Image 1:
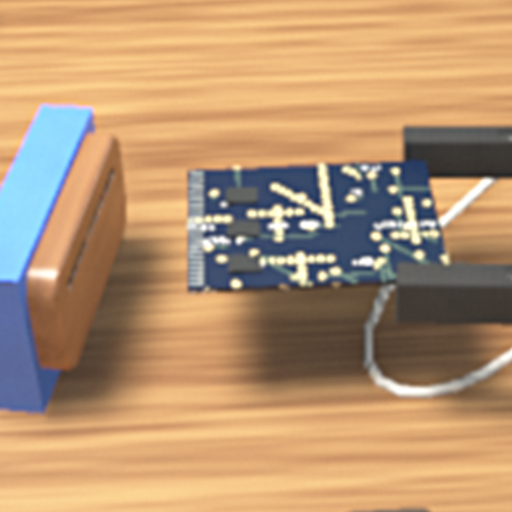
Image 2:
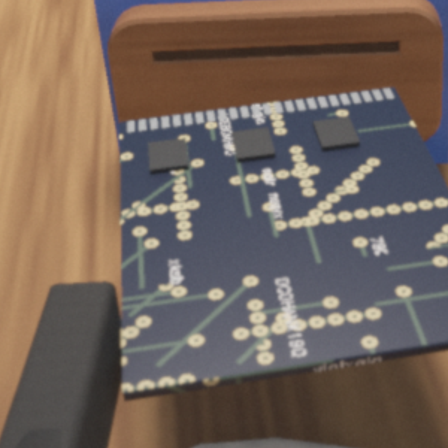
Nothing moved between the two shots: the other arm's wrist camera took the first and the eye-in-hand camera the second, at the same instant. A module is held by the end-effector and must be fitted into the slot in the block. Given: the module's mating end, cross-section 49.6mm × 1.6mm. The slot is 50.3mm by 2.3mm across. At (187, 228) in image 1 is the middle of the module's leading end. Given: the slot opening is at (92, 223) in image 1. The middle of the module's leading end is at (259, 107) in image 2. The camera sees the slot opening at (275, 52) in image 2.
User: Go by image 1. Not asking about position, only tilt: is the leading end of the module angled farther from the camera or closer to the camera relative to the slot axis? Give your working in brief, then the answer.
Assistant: If it were straight, the module would be seen about 79° from end-on
It's seen about 88° from end-on
Its back end leans 88 - 79 = 9° farther from the camera, so its leading end points closer to the camera
=> Closer
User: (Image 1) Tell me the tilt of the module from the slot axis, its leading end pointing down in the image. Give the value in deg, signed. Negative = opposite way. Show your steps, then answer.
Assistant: Leading end at (187, 228)
50 mm back along its center line: (382, 220)
If it were straight, that would be at (383, 240)
The difference has a component of 20.4 px up in the image
At about 3.95 px/mm, that's 20.4 / 3.95 = 5.2 mm
Its back end leans asin(5.2 / 50) = 6° that way, so its leading end points down in the image
=> 6
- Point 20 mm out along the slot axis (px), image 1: (168, 228)
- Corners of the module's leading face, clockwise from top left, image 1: (187, 171), (188, 175), (187, 292), (187, 287)
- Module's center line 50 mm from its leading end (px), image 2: (307, 289)
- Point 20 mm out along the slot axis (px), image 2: (271, 100)
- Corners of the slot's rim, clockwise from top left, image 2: (151, 52), (399, 42), (399, 52), (153, 62)
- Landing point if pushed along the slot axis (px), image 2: (265, 44)
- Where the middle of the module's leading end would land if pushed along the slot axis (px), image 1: (90, 222)
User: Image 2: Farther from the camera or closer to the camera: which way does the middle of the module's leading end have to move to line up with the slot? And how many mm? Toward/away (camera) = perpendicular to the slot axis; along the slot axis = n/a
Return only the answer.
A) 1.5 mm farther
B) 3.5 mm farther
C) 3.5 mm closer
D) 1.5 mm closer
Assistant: A
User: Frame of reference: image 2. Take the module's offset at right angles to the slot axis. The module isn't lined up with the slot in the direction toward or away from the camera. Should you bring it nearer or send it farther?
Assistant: Farther
